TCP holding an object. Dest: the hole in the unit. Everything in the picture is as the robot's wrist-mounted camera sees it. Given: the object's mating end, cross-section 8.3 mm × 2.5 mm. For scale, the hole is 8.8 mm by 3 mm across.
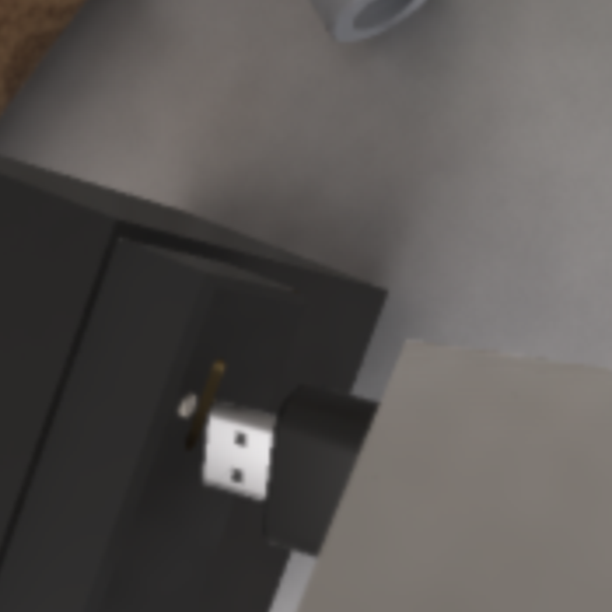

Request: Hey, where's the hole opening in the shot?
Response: [205, 404]
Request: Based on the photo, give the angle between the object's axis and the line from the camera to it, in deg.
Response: 70
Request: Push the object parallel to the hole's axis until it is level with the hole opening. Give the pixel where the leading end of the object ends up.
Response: [193, 434]
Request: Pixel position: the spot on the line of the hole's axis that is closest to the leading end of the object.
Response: [221, 411]
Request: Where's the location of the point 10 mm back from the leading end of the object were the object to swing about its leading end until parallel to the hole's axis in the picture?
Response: [311, 483]
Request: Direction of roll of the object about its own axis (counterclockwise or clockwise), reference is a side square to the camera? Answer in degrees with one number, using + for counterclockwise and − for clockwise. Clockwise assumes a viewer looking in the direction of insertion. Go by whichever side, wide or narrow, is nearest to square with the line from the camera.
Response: 30
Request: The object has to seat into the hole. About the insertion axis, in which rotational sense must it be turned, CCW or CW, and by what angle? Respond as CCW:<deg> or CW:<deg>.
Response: CW:23
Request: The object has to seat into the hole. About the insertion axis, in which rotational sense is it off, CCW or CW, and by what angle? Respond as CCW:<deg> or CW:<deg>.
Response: CCW:23
